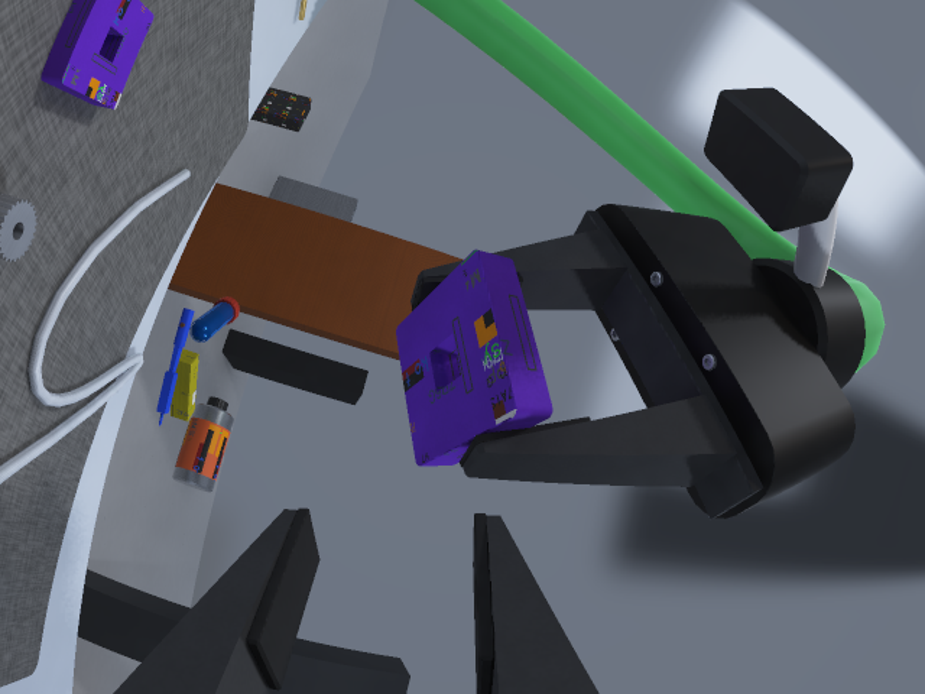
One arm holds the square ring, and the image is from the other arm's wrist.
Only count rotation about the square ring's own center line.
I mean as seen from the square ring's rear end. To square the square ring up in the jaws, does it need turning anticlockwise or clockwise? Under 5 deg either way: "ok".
clockwise
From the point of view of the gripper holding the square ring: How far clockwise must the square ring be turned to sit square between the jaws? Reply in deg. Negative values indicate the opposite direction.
11
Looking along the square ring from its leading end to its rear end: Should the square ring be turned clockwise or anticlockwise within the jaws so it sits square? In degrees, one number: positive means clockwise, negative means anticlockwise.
-11
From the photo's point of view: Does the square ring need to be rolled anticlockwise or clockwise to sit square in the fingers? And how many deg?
11 deg anticlockwise
